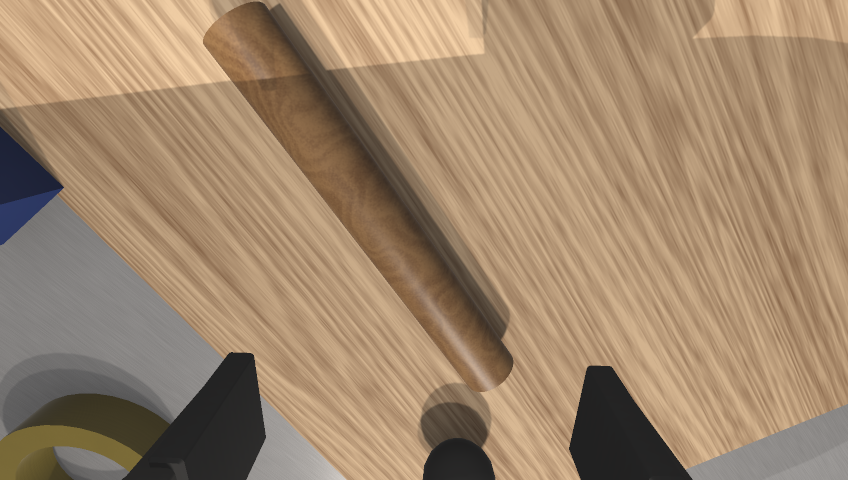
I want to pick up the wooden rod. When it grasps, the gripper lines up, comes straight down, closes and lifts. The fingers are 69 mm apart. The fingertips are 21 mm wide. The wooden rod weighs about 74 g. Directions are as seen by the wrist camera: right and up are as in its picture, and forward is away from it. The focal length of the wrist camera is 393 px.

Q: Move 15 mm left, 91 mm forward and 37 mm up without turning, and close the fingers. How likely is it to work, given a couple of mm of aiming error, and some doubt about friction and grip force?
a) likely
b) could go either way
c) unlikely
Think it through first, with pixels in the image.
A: Open fingertips: [312, 233] and [465, 239]
Their height above the table: 19 mm
Way in: clear.
The fingers overlap it by 9 mm from their tips.
They meet a corner or a slope.
That's too steep for friction to hold.
Answer: c

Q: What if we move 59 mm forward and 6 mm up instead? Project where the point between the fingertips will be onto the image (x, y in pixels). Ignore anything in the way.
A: [420, 319]

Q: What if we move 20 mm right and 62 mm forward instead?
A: [473, 334]

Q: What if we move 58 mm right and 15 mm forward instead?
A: [645, 378]
